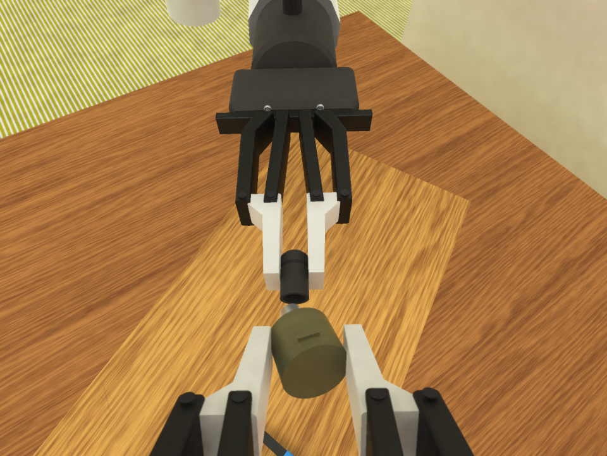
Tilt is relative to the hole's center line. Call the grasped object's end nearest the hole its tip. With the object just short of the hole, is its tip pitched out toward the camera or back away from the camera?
Back away from the camera
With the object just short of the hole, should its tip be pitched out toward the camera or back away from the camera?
Out toward the camera
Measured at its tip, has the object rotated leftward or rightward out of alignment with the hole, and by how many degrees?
Leftward, 16°
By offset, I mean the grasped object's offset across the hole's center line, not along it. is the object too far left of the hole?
yes
